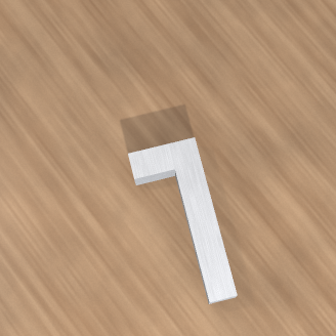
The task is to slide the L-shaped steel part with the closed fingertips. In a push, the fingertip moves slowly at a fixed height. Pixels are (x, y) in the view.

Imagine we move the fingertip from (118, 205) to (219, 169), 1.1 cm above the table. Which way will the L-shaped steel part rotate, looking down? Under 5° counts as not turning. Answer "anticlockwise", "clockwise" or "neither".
clockwise
